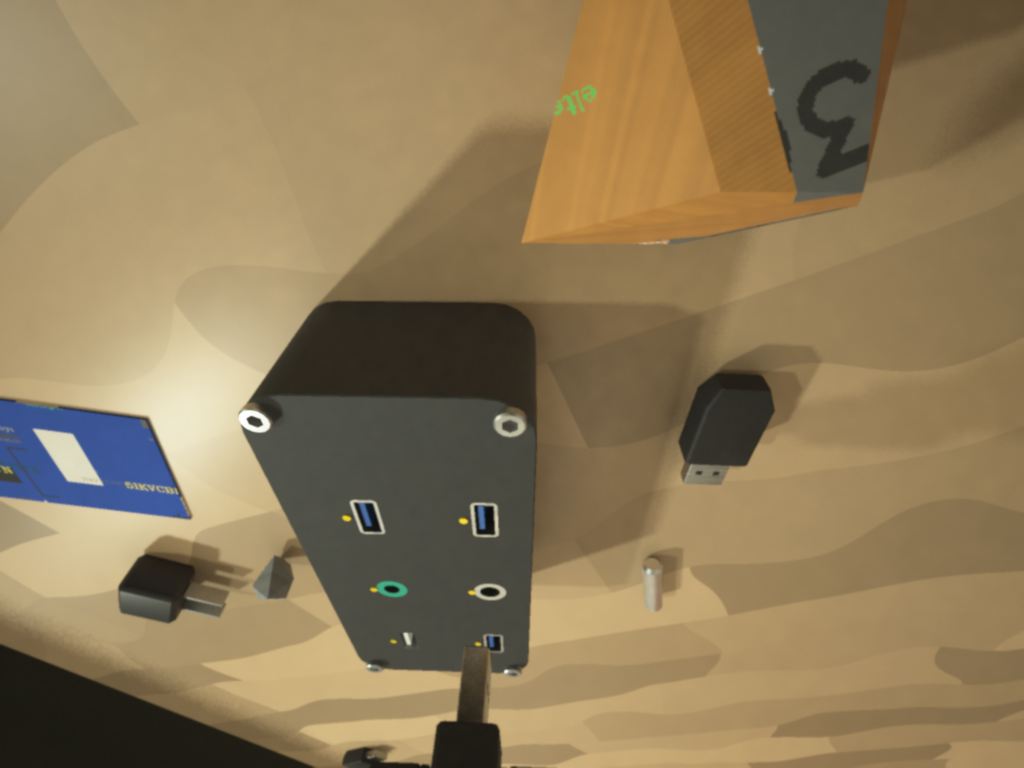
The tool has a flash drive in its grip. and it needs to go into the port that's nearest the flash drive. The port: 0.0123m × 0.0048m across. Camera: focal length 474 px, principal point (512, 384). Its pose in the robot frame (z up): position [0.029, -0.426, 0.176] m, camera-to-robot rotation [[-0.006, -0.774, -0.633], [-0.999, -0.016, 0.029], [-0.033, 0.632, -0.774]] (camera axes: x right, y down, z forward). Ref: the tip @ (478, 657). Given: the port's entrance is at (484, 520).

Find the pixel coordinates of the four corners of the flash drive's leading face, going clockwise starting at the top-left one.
(464, 645), (489, 646), (491, 669), (468, 668)
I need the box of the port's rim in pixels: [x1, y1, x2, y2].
[473, 504, 495, 535]
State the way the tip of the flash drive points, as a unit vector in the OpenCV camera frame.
[0.04, -0.66, 0.75]
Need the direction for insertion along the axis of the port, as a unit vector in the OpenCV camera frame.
[0.03, -0.63, 0.77]
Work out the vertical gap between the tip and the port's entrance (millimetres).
32 mm
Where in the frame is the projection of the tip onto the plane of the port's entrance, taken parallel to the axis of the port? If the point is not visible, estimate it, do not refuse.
(490, 512)
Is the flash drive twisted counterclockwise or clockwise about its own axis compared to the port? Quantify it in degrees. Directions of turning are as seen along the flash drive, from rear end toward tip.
0°
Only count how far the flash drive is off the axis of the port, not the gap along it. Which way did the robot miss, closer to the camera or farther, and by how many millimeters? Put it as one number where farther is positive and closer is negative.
-3 mm
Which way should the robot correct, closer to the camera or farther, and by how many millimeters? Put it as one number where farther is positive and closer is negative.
+3 mm
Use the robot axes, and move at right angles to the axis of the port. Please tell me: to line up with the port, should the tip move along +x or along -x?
-x
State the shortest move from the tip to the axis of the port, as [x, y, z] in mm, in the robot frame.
[-3.2, 1.4, 0.0]
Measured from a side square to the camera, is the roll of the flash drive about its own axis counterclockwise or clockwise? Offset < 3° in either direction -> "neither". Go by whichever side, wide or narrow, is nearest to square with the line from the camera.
Counterclockwise
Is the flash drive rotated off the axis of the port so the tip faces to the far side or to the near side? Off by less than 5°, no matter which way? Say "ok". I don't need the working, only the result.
ok
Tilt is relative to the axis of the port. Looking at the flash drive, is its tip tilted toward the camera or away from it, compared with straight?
toward
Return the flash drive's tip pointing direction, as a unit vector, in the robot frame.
[0.04, -0.01, -1.00]
